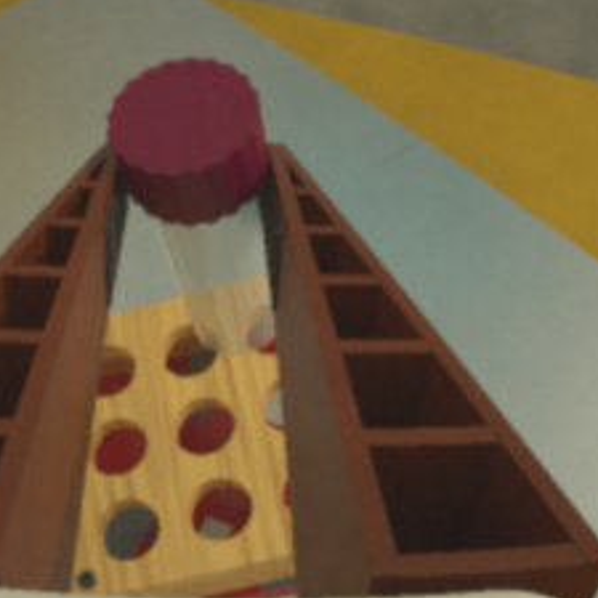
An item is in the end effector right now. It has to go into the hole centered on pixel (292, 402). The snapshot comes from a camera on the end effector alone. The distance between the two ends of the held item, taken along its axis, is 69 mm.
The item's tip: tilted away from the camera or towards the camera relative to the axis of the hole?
Away
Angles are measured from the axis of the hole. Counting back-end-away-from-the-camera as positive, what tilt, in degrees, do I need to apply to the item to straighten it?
5 degrees
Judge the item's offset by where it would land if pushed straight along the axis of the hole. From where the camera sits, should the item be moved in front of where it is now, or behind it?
behind
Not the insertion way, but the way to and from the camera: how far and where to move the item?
18.6 mm farther from the camera
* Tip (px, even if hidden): [237, 317]
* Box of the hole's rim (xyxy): [260, 374, 324, 432]
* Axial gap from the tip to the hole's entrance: 85.5 mm
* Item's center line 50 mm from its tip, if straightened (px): [185, 172]
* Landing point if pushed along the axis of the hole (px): [290, 460]
